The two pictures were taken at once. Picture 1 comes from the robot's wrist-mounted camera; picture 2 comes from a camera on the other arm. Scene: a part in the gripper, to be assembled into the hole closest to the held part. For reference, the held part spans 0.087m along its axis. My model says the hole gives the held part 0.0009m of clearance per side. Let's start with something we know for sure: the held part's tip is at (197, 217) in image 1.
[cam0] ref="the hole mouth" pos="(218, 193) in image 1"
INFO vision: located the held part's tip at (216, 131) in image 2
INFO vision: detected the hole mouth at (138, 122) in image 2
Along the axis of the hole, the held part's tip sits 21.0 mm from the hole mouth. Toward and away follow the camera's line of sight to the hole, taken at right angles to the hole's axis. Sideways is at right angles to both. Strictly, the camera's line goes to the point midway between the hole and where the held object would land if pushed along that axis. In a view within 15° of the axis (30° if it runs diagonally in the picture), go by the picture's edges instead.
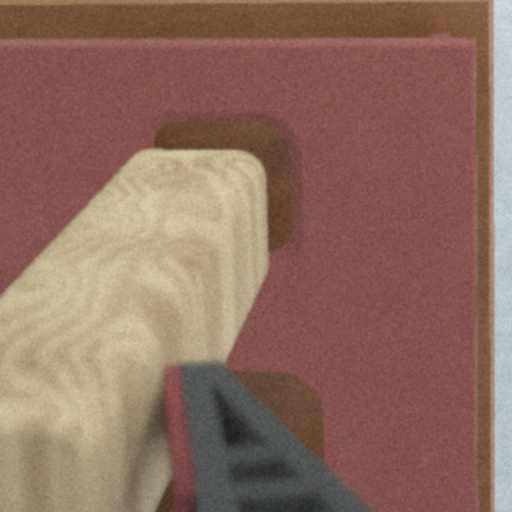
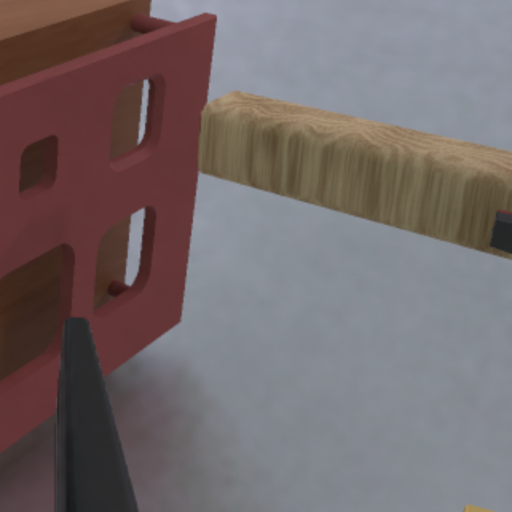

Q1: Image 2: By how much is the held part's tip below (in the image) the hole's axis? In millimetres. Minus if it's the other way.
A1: -4
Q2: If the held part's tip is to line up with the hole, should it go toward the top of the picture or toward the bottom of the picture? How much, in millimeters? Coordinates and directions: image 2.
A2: 4 mm down
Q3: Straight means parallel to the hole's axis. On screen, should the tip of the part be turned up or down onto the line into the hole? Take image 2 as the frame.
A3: up
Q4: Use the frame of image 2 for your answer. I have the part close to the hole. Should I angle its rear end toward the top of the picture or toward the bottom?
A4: Bottom
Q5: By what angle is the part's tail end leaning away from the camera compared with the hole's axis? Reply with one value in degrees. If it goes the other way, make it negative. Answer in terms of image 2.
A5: -0.8
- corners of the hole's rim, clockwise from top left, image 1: (146, 124), (286, 126), (290, 262), (153, 258)
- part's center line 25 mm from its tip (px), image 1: (156, 278)
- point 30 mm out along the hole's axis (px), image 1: (175, 268)
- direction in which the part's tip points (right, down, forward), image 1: [0.23, -0.18, 0.96]
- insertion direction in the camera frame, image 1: [0.23, -0.22, 0.95]
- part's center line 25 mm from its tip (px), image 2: (315, 155)
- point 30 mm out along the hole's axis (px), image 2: (245, 156)
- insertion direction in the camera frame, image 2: [-0.75, -0.28, 0.59]
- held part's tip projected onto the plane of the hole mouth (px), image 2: (142, 108)
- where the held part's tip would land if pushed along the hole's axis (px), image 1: (226, 169)
